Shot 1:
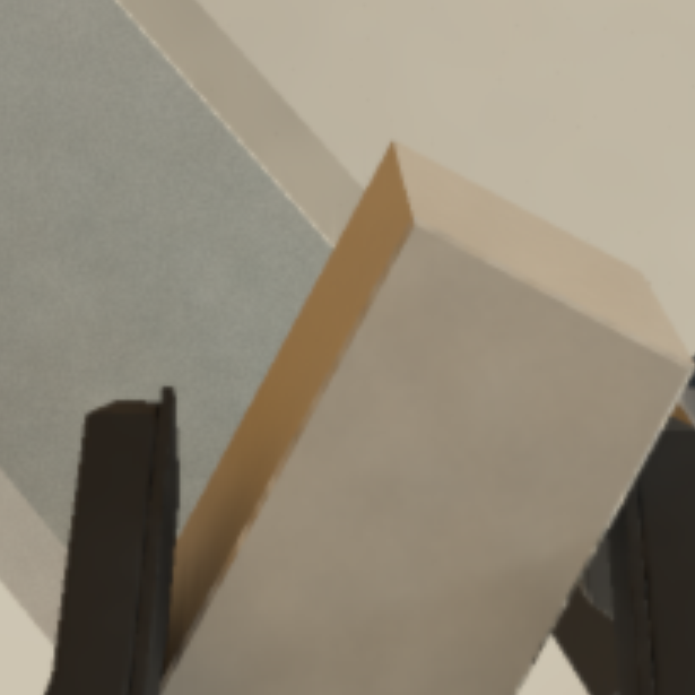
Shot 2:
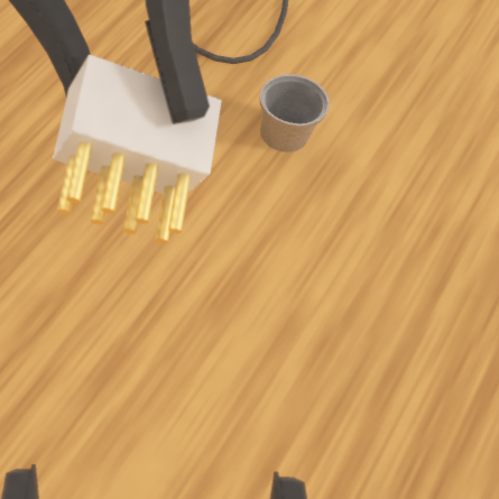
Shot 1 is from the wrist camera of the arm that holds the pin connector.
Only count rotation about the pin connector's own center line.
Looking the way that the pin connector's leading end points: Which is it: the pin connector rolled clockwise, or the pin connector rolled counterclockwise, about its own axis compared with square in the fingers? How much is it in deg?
27° clockwise
